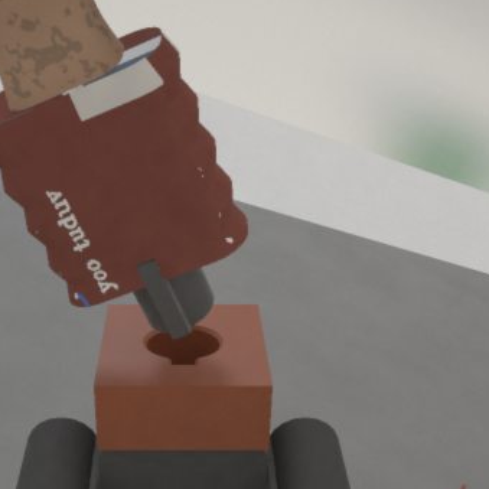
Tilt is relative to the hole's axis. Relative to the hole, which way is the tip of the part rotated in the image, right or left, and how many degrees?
Right, 22.5 degrees
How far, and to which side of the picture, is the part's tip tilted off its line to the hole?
22.5° to the right
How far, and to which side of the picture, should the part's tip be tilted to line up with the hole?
22.5° to the left
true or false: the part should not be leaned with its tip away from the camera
true
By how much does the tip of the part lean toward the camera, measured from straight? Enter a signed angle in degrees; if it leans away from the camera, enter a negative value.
-10.4°
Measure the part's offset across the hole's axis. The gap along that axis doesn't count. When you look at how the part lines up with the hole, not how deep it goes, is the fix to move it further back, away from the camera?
Yes
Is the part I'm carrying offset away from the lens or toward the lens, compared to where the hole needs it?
It's offset toward the lens.
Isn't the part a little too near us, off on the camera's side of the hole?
Yes
